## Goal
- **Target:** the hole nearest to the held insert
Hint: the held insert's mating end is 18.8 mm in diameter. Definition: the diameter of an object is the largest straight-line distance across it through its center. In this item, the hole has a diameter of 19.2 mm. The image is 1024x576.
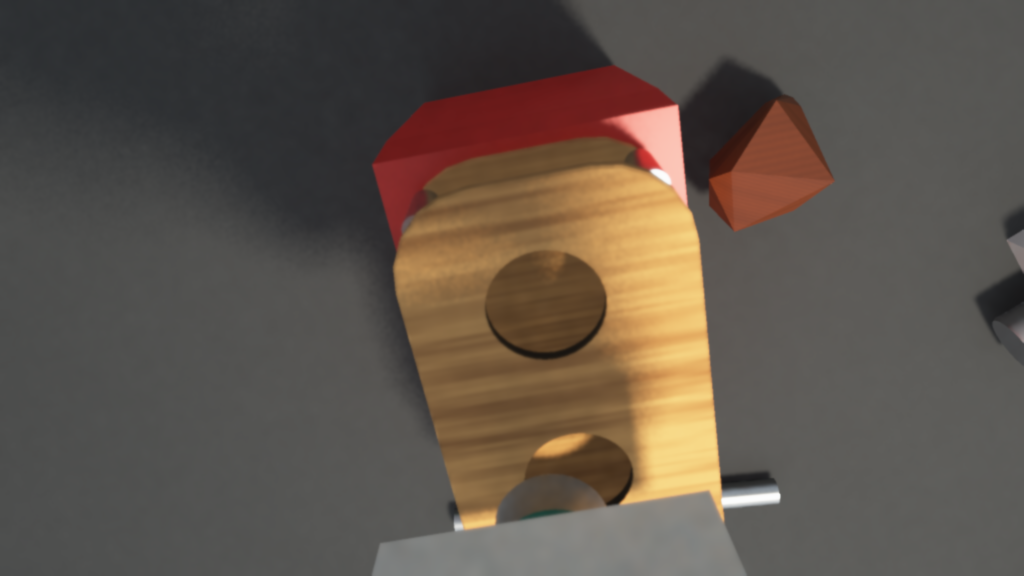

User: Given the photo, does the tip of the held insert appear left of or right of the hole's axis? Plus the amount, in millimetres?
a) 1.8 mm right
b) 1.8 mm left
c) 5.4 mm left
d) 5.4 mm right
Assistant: c
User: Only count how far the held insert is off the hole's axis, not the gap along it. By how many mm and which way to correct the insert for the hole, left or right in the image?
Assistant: 5.4 mm right
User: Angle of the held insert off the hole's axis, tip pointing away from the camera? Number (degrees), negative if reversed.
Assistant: 6
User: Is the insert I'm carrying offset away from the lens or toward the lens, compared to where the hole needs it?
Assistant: It's offset away from the lens.
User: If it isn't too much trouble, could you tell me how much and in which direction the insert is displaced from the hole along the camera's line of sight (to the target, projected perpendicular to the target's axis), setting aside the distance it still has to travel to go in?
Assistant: 0.8 mm away from the camera
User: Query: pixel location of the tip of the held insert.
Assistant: [551, 520]
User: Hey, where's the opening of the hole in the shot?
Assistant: [579, 478]
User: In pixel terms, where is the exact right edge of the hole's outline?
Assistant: [633, 472]
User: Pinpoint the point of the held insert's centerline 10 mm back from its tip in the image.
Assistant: [555, 561]
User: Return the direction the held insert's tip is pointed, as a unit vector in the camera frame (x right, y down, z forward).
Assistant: [0.00, -0.33, 0.95]
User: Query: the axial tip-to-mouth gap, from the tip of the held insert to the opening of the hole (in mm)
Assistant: 8.7 mm
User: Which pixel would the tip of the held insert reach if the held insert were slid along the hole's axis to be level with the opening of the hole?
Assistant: [548, 485]
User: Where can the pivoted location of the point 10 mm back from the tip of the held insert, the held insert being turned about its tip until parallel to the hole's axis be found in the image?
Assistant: [555, 566]
